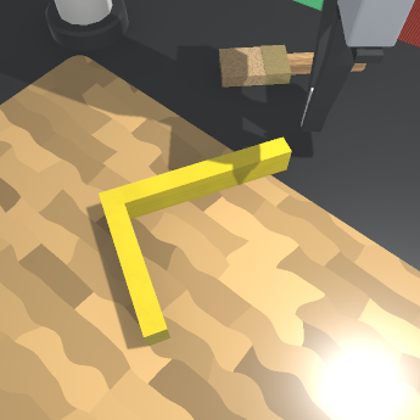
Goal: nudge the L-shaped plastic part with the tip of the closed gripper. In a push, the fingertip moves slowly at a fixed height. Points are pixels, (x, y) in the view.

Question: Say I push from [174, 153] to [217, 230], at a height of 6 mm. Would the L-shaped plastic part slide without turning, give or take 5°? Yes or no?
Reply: No

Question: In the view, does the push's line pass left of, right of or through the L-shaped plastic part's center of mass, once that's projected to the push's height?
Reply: Right of it

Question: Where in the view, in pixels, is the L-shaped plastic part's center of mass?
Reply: [174, 214]

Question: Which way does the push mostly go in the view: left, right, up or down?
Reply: down
